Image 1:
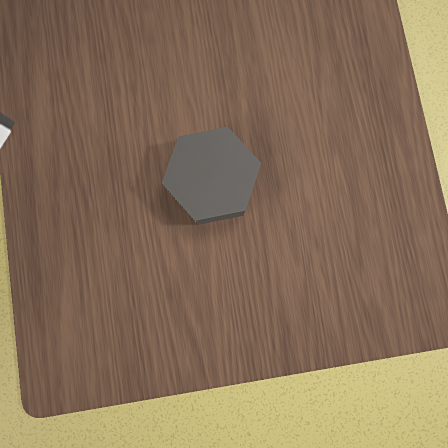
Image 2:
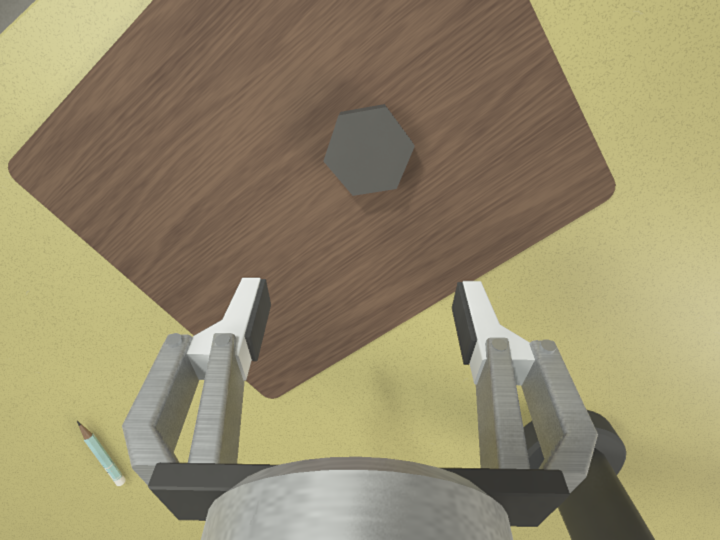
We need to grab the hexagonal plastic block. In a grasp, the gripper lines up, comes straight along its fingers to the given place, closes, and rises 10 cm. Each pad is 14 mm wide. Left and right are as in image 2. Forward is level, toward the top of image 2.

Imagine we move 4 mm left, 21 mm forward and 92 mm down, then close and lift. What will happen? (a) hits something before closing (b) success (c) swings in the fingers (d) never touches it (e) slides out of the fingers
d

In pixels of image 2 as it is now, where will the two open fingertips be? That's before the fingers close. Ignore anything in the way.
[292, 177] and [418, 179]
